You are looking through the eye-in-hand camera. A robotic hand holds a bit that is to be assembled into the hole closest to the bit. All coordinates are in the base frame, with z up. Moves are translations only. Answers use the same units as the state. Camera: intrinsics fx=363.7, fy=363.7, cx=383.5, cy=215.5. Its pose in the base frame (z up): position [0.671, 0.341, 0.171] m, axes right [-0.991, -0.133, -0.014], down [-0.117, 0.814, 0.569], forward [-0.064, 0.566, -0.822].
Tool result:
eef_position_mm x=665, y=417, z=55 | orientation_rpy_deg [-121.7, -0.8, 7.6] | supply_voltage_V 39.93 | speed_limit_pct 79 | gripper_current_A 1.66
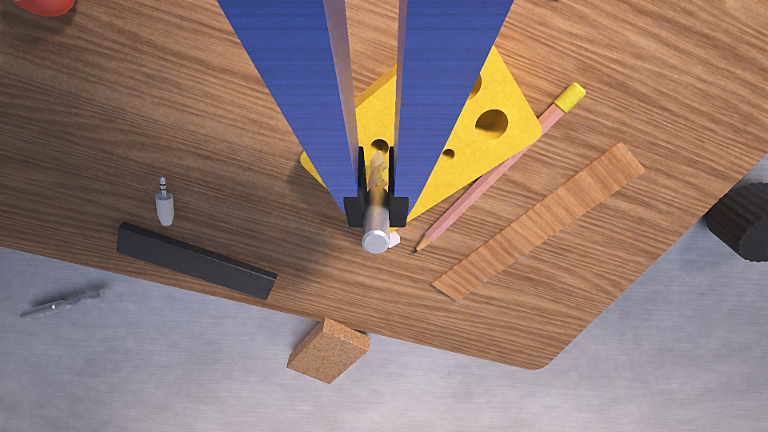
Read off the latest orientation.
[-121.7, -0.8, 7.6]
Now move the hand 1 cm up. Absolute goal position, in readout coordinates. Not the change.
x=665, y=417, z=65
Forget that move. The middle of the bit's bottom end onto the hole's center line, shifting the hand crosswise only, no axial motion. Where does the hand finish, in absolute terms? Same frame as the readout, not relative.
x=665, y=417, z=55
